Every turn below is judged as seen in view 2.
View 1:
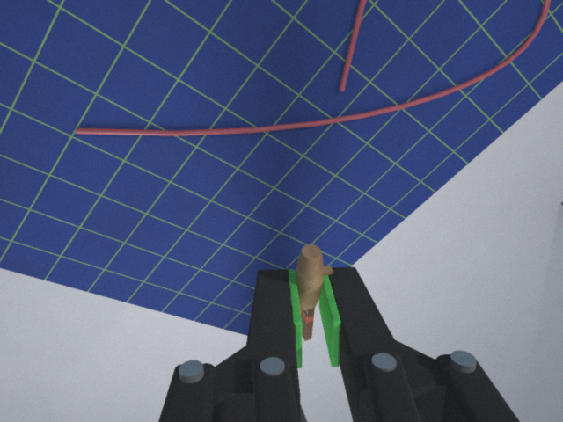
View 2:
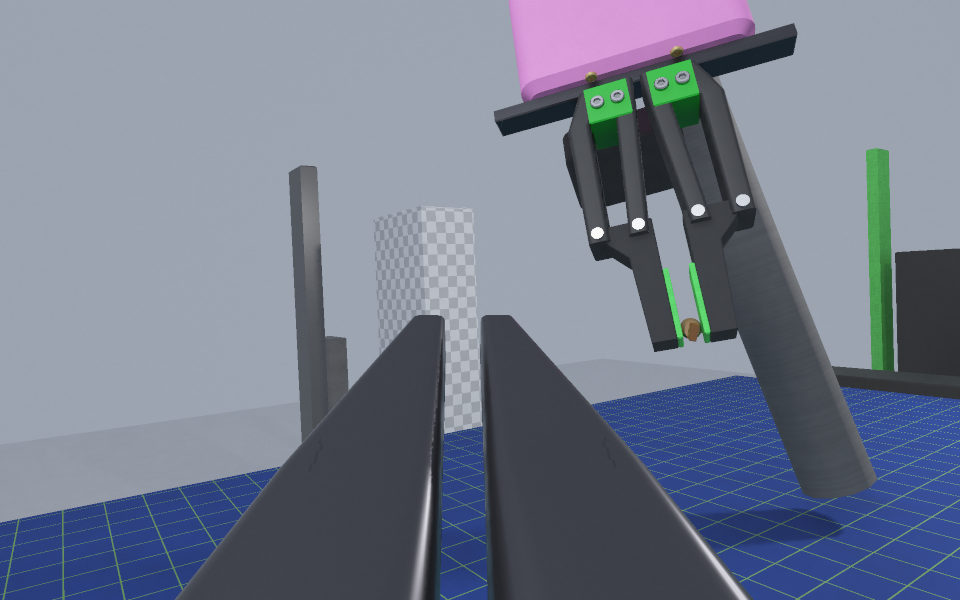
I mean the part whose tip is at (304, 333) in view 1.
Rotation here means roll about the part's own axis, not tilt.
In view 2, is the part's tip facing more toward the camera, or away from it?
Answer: toward
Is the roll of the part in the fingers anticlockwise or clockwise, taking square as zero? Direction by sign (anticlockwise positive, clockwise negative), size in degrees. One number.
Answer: -19
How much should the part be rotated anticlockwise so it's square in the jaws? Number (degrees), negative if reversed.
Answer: 19
